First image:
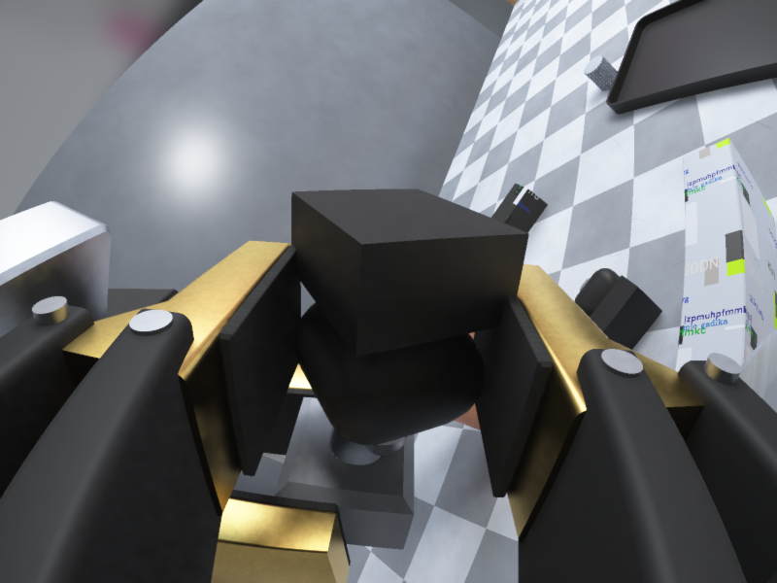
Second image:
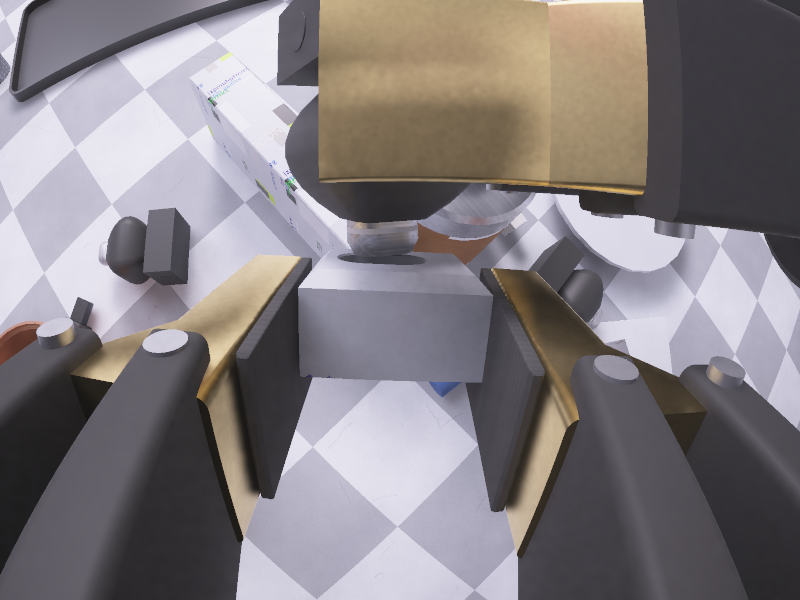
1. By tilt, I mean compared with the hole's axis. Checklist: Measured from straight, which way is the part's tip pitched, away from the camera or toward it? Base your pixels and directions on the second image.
The tip is pitched 2° away from the camera.

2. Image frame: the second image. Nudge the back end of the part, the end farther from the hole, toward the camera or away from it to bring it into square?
Away from it

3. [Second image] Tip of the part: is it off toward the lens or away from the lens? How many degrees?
Away from the lens, 2°

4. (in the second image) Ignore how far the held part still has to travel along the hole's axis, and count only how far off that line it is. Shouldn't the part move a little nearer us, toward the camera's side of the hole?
Yes

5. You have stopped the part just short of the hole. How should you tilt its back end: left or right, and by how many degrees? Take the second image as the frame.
Right, 3°
